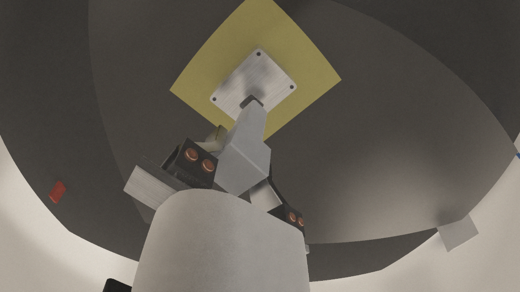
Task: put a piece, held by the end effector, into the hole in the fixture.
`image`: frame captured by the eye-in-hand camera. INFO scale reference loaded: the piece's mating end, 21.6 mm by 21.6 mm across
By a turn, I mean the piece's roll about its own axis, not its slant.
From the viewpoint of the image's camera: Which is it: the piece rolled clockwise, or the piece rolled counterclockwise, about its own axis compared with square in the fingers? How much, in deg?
0°
